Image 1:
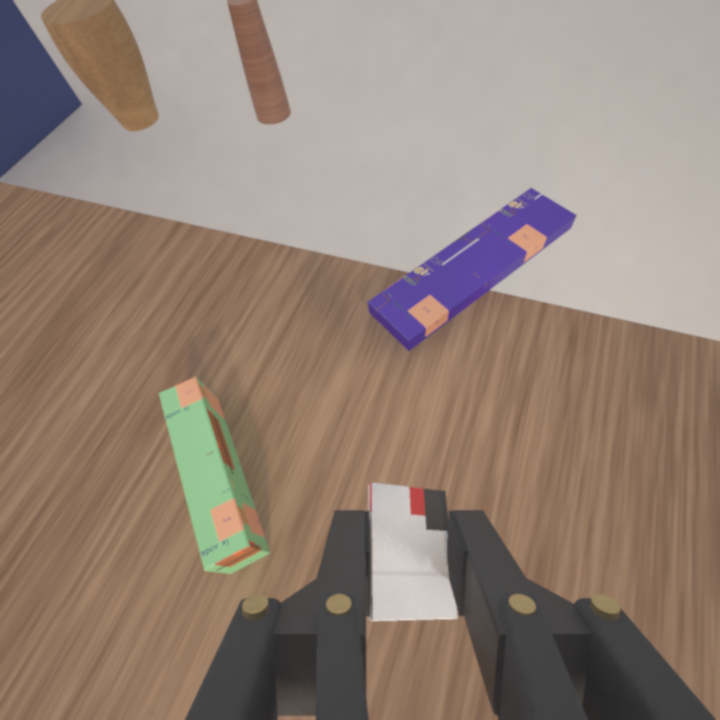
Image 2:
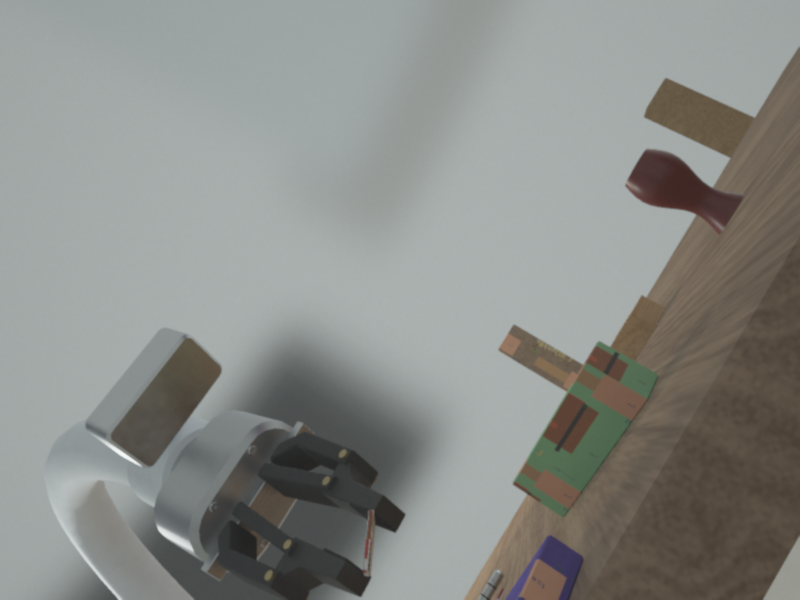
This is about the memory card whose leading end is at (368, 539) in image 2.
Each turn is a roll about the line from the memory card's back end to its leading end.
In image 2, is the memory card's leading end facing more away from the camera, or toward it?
Toward
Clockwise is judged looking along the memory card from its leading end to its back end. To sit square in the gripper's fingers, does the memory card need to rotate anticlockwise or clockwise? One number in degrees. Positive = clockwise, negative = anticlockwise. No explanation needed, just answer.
24.8
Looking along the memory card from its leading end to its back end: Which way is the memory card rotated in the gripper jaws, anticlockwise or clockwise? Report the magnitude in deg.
24.8° anticlockwise
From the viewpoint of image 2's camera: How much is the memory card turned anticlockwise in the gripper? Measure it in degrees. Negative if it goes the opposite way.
24.8
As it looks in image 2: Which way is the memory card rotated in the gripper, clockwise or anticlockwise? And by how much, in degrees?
24.8° anticlockwise
